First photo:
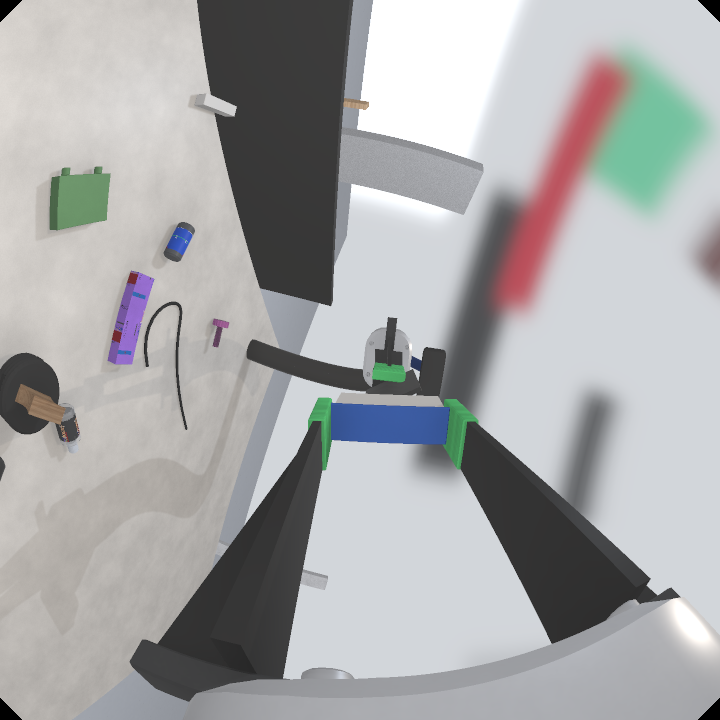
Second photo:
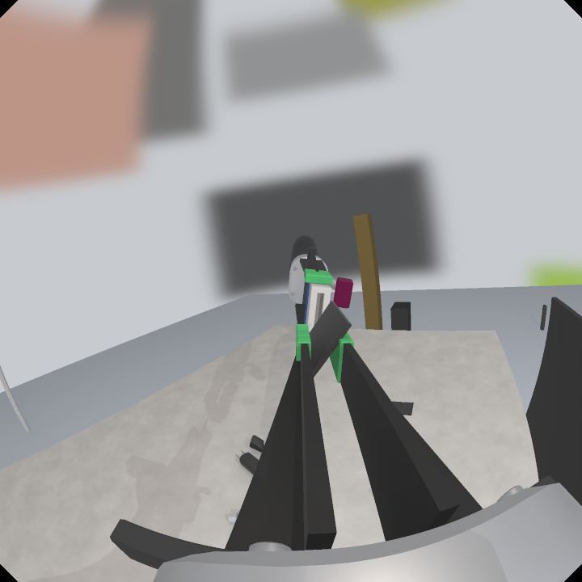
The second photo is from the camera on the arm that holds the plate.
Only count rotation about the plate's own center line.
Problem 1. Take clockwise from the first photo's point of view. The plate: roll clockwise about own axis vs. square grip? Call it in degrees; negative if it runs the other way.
-32
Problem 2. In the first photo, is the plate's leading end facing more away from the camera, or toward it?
Toward
